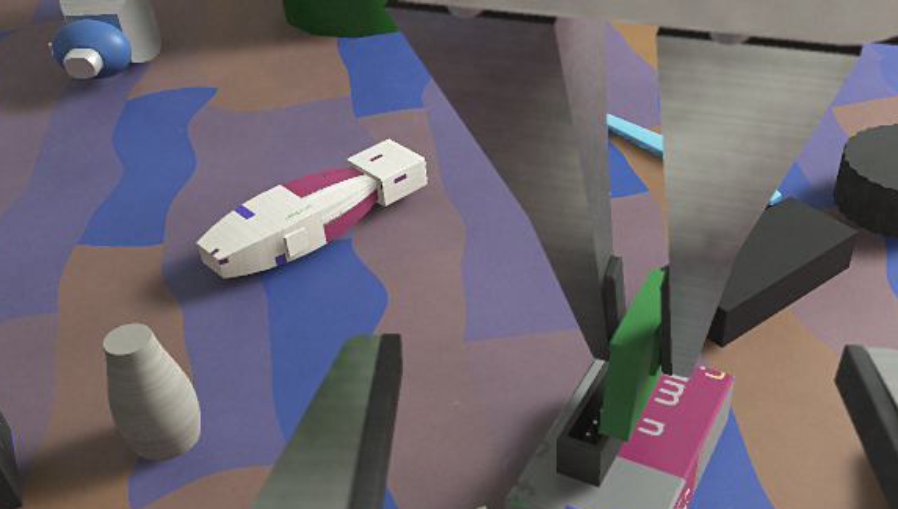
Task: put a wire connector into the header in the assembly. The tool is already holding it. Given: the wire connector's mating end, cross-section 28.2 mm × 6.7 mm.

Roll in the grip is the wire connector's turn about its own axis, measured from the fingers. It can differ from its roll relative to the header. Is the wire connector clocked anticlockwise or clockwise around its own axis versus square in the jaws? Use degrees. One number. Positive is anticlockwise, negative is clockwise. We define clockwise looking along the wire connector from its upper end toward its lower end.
-3
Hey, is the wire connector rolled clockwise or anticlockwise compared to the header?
anticlockwise
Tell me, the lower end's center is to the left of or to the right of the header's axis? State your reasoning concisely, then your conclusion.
Lower end at [632, 399], header at [605, 399]
Gap along the axis ≈ 3.0 mm
Pushed straight in, it lands at [632, 408]
Its miss has a component of 26.7 px to the right
Scale that way ≈ 4.34 px/mm
Offset = 26.7 / 4.34 = 6.2 mm
So: right
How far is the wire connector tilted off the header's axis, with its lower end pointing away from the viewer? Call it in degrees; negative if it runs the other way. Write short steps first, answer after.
If it were straight, the wire connector would be seen about 45° from end-on
It's seen about 49° from end-on
Its upper end leans 49 - 45 = 4° away from the viewer, so its lower end points toward the viewer
So: -4
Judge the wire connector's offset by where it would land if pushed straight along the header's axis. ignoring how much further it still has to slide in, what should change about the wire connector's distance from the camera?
make it farther
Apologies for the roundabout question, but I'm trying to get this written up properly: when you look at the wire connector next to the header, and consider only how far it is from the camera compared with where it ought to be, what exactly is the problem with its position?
It's too close to the camera
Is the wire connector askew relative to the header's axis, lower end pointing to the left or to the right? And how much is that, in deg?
left, 4 degrees
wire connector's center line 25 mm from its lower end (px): [647, 312]
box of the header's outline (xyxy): [566, 358, 642, 446]
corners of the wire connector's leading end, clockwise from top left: [637, 360], [664, 368], [627, 443], [598, 434]
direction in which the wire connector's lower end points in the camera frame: [-0.04, 0.76, 0.65]
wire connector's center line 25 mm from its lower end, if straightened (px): [639, 315]
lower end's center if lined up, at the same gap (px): [606, 390]
